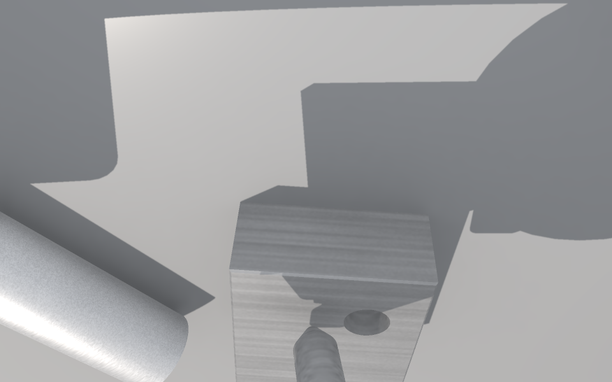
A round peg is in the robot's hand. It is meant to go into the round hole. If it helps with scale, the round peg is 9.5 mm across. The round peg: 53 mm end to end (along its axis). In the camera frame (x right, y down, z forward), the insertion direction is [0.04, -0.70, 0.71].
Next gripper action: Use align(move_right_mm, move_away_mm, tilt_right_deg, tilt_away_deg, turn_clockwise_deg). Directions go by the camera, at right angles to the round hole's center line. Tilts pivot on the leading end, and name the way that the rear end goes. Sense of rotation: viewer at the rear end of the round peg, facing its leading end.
align(12.0, -1.2, -9, 17, 0)

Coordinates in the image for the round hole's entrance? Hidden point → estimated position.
[366, 322]

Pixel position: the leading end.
[312, 331]

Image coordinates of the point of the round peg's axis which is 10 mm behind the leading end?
[317, 363]

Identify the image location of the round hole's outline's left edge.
[343, 322]

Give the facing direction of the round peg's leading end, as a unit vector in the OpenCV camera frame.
[-0.11, -0.46, 0.88]

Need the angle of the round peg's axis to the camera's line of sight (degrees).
41

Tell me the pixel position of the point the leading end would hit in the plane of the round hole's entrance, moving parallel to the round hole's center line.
[312, 325]

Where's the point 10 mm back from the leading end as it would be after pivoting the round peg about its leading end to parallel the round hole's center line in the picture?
[310, 373]

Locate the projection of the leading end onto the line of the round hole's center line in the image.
[367, 329]
